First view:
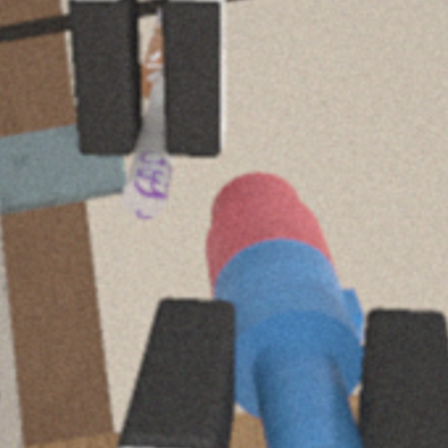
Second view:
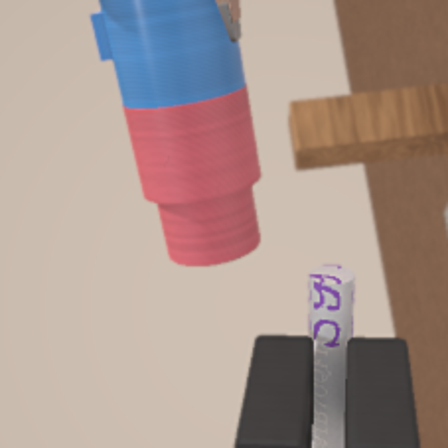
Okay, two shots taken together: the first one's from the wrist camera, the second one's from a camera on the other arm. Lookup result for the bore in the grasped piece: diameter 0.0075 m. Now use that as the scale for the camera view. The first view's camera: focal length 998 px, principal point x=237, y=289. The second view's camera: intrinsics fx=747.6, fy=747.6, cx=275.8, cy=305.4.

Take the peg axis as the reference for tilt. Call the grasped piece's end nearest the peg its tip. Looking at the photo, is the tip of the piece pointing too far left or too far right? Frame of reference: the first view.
It's pointing too far left.
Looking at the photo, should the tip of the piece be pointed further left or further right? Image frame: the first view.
It should be pointed further right.
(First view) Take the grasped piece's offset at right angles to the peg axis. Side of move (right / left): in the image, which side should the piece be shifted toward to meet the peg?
Left
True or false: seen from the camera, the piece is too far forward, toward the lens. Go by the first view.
True
